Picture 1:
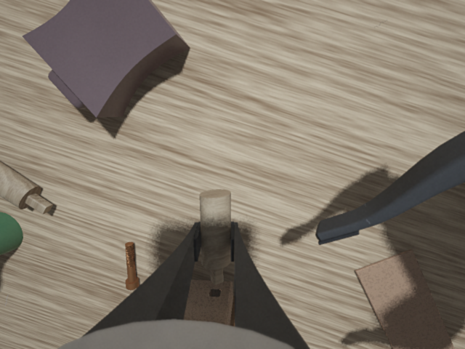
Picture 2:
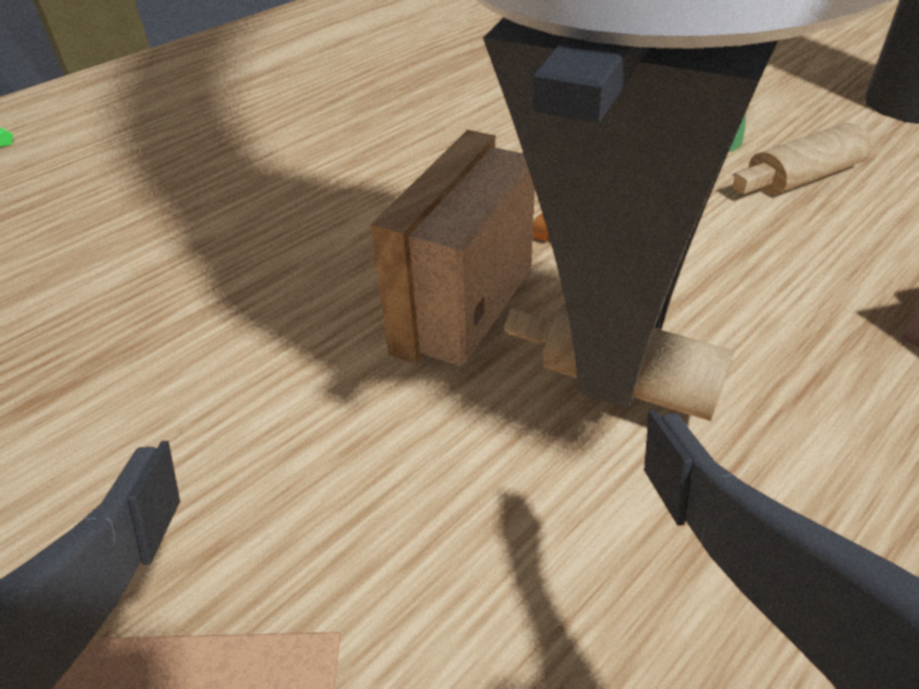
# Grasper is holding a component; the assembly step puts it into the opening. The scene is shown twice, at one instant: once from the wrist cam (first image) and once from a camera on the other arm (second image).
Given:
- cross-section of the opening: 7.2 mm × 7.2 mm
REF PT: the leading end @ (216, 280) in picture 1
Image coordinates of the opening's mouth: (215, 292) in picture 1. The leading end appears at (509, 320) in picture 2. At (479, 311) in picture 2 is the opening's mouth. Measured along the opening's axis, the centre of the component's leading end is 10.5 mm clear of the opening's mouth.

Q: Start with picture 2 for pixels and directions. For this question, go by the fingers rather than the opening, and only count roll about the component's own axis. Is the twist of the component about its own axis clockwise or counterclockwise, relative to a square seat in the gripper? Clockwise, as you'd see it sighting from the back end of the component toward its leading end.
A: counterclockwise

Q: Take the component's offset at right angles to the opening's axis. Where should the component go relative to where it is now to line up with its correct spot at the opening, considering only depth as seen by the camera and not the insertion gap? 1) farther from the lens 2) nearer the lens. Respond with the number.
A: 1

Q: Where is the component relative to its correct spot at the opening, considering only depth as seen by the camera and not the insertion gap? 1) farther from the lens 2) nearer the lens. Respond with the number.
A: 2
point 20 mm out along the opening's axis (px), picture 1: (214, 266)
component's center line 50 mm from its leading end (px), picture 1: (215, 209)
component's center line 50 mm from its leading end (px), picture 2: (683, 374)
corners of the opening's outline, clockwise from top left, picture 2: (484, 295), (484, 313), (474, 328), (474, 309)
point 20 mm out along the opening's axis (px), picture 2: (542, 330)
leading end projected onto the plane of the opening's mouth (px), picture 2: (476, 311)
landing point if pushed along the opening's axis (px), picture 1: (217, 294)
